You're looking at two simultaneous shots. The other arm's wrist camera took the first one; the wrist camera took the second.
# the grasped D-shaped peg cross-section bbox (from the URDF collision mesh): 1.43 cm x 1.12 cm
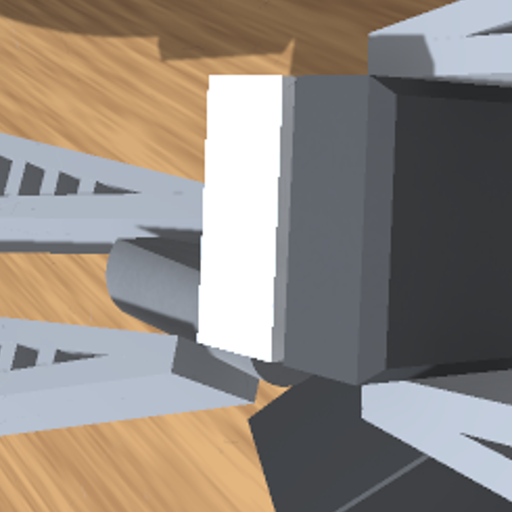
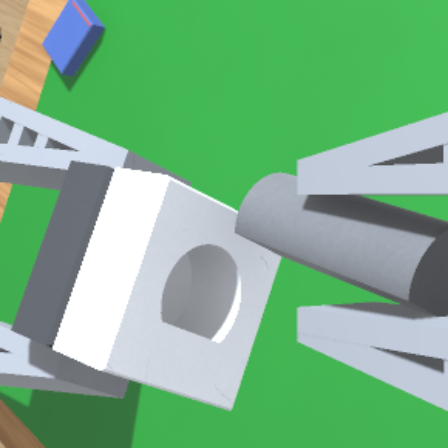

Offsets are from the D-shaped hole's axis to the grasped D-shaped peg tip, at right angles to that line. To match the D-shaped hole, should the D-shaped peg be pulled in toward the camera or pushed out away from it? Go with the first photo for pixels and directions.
Pulled in

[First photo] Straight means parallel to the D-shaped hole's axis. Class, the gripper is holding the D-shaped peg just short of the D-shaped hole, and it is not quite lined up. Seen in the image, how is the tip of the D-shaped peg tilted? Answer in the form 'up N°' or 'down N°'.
down 7°

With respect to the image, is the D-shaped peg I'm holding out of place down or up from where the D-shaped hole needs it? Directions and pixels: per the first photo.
down

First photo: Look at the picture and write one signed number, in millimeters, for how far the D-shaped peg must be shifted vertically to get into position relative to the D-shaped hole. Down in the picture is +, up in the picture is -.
-13.5 mm
